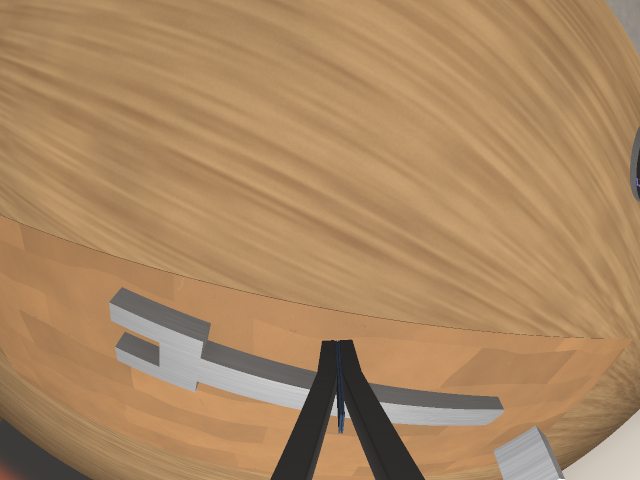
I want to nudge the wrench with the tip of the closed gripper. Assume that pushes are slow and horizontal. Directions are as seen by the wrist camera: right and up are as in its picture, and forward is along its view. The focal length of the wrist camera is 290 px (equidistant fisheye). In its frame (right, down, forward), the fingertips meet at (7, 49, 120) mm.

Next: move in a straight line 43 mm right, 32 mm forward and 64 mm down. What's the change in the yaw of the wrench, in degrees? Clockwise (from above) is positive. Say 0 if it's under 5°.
14

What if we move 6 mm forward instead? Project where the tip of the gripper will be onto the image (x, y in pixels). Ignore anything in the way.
(336, 346)
